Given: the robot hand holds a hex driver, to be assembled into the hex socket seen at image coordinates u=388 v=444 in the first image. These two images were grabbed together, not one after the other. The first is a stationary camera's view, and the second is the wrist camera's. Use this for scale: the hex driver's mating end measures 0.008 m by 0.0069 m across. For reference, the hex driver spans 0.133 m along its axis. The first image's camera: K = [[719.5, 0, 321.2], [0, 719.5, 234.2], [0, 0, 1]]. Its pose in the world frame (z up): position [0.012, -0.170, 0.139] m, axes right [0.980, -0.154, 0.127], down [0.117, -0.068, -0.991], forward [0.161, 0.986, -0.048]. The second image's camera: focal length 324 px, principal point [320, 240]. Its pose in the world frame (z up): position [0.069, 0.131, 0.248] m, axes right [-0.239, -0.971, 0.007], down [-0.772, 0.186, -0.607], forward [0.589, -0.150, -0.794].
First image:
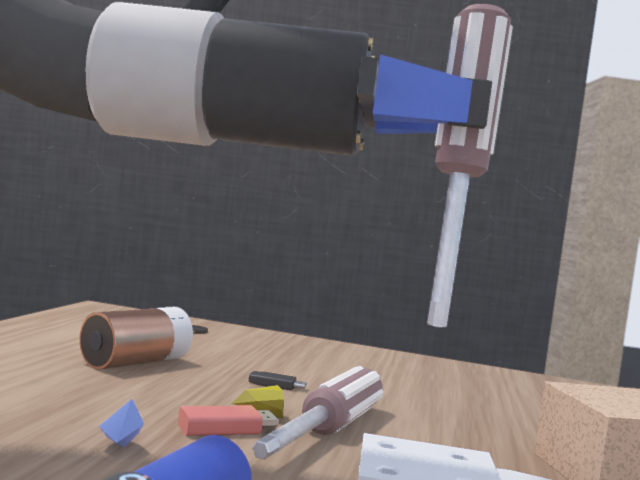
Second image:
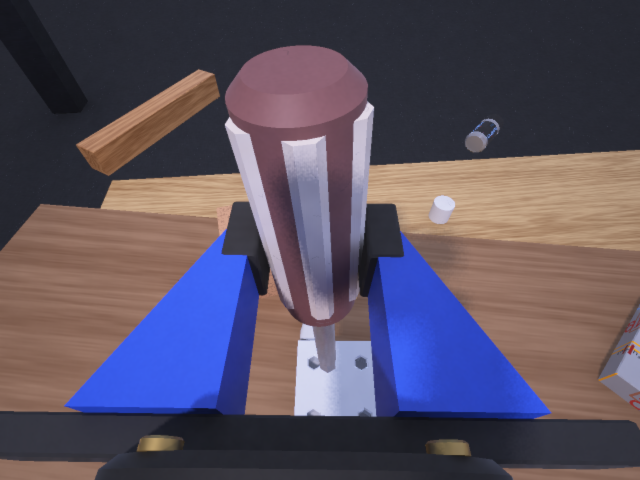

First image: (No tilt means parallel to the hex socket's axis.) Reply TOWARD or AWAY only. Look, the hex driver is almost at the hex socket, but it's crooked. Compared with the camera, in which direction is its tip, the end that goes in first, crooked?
TOWARD
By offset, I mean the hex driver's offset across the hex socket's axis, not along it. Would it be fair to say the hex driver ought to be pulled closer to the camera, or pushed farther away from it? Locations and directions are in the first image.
pushed
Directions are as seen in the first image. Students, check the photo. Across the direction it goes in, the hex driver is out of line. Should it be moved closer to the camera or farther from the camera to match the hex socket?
Farther
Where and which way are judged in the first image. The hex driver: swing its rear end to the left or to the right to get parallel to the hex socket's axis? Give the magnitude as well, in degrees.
Left, 1°
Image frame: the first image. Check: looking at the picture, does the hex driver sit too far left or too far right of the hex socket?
Too far right
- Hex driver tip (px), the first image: [436, 325]
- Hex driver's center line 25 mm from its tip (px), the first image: [445, 266]
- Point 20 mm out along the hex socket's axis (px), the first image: [394, 399]
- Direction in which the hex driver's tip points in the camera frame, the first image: [-0.15, 0.99, -0.01]
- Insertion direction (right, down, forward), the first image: [-0.13, 0.99, 0.05]
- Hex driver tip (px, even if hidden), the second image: [327, 364]
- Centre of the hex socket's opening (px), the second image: [313, 416]
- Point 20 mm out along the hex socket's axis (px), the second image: [312, 410]
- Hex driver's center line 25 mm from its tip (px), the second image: [325, 344]
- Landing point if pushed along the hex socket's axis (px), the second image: [325, 392]
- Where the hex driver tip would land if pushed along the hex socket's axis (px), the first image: [419, 455]
